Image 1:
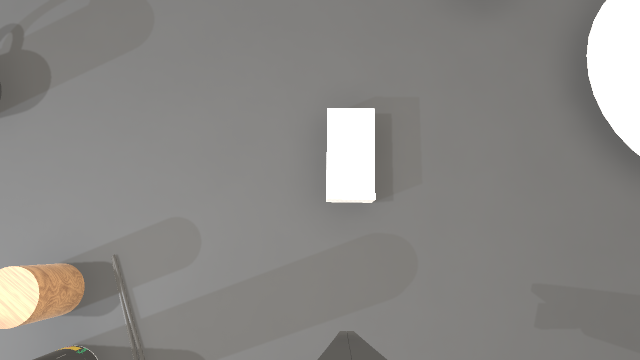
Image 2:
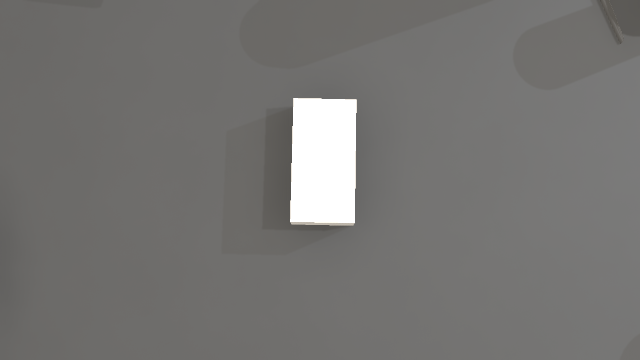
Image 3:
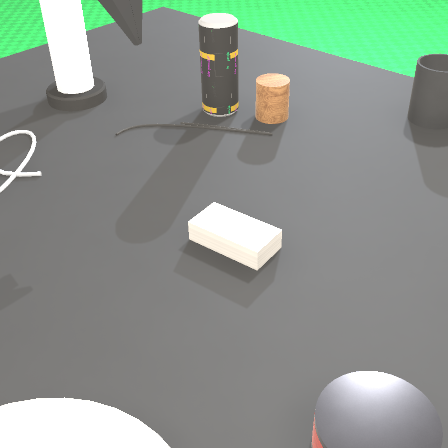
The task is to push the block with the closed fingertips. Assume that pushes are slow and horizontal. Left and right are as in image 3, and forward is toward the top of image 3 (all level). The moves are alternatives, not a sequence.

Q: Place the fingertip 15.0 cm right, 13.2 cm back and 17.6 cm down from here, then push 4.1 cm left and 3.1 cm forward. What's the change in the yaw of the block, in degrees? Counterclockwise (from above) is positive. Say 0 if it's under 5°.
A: 0

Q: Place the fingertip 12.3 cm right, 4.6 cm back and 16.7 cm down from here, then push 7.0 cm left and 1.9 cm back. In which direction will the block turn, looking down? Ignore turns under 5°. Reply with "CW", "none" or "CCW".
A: CCW

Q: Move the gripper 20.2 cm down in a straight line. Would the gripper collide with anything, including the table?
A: Yes
